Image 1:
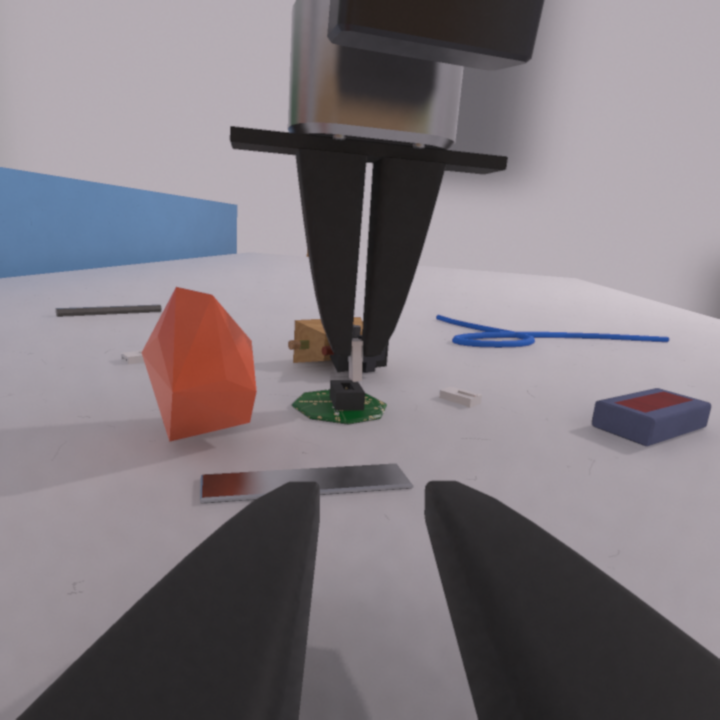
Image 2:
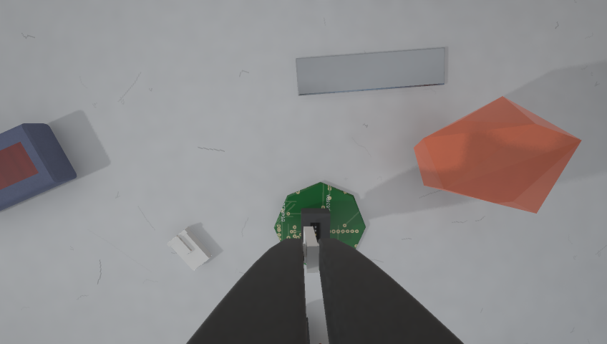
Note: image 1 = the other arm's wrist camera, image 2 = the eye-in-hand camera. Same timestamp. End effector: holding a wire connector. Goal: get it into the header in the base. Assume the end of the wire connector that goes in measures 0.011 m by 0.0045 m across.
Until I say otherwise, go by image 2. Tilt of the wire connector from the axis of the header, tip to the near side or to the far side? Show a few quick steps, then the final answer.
If it were straight, the wire connector would be seen about 22° from end-on
It's seen about 29° from end-on
Its rear end leans 29 - 22 = 7° to the far side, so its tip points to the near side
Answer: near side
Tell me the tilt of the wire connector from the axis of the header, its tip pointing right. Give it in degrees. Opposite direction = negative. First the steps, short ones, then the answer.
Tip at [307, 236]
10 mm back along its center line: [310, 247]
If it were straight, that would be at [308, 245]
The difference has a component of 1.3 px right
At about 2.24 px/mm, that's 1.3 / 2.24 = 0.6 mm
Its rear end leans asin(0.6 / 10) = 3° that way, so its tip points left
Answer: -3
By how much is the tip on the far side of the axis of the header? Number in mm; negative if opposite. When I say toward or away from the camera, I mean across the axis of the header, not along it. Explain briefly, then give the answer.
Image 2: tip at [307, 236], header at [315, 233]
Image 1: tip at [355, 379], header at [347, 386]
Let g be the gap along the axis, d the offset away from image 2's camera, and s the offset to the right in image 2
s ≈ -3.9 mm
In image 2 it looks 0.7 mm out along the axis: 0.38 g + 0.93 d + 0.03 s = 0.7
In image 1 it looks 3.5 mm out along the axis: 0.96 g + 0.28 d - 0.09 s = 3.5
Solving: g = 3.4 mm, d = -0.5 mm
Answer: -0.5
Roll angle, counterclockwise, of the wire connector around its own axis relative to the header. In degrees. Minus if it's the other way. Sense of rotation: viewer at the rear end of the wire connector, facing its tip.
0
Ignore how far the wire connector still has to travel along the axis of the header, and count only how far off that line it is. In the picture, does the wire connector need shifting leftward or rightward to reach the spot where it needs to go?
It needs shifting rightward.
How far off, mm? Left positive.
3.9 mm
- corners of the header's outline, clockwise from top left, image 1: [340, 382], [350, 382], [354, 389], [344, 389]
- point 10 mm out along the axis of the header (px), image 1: [348, 366]
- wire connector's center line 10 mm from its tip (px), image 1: [355, 359]
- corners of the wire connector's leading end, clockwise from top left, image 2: [303, 226], [312, 225], [312, 246], [303, 247]
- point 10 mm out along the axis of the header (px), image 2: [317, 242]
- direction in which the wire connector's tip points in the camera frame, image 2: [-0.09, -0.26, 0.96]
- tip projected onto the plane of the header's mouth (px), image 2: [307, 233]
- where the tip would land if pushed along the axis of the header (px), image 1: [355, 386]
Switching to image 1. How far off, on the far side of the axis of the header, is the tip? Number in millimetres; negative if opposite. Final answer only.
+0.8
